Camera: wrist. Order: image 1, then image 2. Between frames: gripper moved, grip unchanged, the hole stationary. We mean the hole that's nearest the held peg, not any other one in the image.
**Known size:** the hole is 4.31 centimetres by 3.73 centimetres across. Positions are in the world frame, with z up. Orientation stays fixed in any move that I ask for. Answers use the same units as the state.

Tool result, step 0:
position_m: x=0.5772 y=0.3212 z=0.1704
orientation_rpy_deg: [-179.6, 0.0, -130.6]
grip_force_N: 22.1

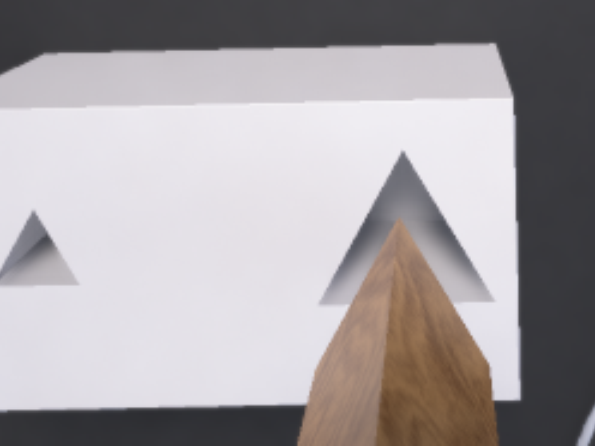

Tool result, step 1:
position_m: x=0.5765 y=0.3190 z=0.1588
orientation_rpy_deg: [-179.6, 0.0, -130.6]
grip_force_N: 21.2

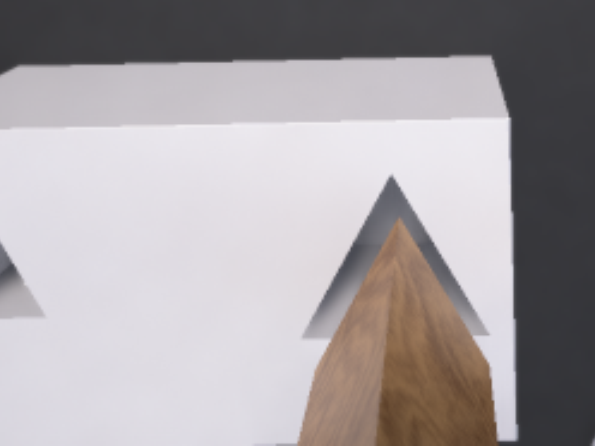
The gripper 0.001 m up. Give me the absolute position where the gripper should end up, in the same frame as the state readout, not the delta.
x=0.5765 y=0.3190 z=0.1598

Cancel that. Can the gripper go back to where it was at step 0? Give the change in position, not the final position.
x=0.0007 y=0.0022 z=0.0116

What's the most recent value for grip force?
21.2 N
